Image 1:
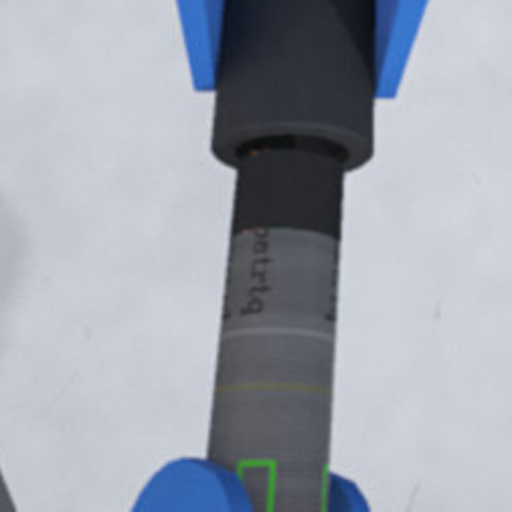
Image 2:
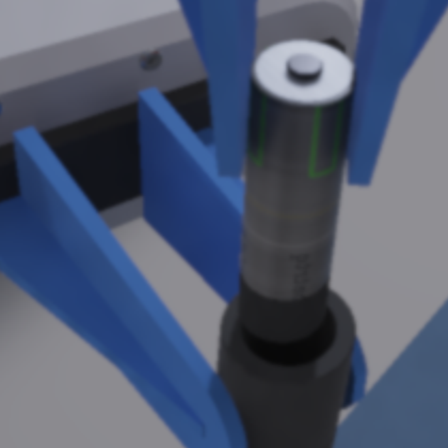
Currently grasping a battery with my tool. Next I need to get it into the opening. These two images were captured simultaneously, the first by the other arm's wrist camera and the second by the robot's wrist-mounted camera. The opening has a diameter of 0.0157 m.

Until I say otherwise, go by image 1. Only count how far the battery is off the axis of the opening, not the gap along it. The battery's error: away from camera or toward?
Toward the camera.

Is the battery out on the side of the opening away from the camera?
No
